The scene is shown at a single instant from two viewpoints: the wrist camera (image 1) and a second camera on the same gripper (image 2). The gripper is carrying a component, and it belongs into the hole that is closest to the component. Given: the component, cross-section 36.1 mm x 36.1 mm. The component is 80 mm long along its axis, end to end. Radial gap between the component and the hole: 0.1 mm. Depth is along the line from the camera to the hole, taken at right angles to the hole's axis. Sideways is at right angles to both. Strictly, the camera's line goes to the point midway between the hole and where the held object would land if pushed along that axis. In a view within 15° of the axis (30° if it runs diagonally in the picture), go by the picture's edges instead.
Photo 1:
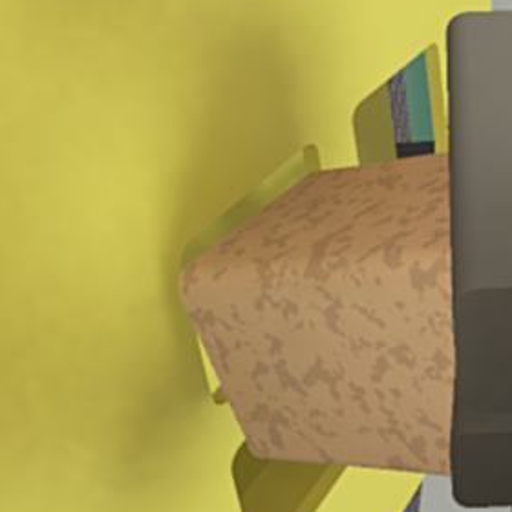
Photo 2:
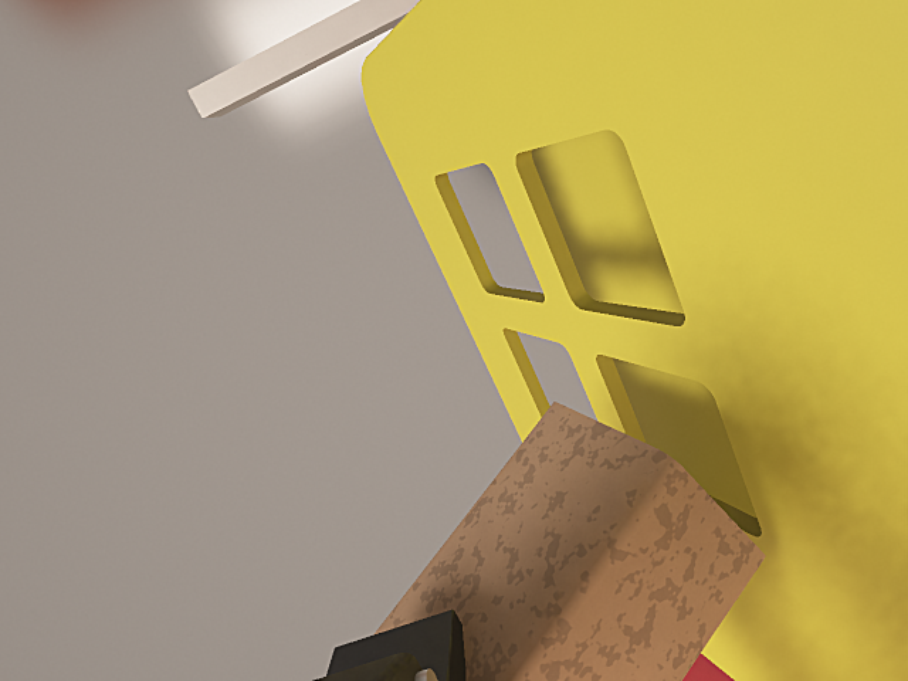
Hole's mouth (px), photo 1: x=269, y=267
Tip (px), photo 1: x=292, y=303
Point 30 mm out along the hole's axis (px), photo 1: x=400, y=309
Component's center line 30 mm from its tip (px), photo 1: x=417, y=298
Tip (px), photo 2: x=652, y=474
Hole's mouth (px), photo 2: x=671, y=439
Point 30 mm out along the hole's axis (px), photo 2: x=559, y=520
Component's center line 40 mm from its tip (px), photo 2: x=529, y=644
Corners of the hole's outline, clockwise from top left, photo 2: x=592, y=352, x=709, y=384, x=765, y=542, x=644, y=478
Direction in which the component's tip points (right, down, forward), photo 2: [0.63, -0.76, 0.16]
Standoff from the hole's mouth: 10.3 mm
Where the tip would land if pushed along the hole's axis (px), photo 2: x=690, y=446
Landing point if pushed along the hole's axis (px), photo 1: x=248, y=288

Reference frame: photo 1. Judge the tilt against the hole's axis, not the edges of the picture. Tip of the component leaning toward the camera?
No

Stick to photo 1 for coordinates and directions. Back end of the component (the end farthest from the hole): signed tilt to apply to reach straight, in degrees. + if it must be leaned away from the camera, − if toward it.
16°

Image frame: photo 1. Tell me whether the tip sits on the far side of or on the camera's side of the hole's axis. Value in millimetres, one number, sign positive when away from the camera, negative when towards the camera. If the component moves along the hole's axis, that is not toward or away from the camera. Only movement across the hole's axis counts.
-3.6

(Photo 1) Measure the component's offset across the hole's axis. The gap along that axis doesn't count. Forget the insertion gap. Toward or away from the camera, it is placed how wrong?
Too much toward the camera

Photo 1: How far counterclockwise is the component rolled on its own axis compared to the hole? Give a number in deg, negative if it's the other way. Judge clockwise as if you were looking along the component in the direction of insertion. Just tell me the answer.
-3

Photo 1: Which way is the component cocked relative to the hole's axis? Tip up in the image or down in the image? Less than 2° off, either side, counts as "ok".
Down

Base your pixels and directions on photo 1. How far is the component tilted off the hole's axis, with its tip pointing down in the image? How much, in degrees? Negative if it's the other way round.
13

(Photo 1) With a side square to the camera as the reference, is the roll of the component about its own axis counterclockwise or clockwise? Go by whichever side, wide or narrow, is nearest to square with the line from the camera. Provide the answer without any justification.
Counterclockwise

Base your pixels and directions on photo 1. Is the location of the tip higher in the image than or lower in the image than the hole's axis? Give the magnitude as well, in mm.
Lower, 4.5 mm

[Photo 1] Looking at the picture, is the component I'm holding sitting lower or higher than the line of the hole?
lower

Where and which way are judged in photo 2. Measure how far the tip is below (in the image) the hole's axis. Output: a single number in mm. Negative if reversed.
3.4

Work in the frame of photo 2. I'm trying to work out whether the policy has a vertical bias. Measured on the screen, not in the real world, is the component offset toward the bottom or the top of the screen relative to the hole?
Bottom
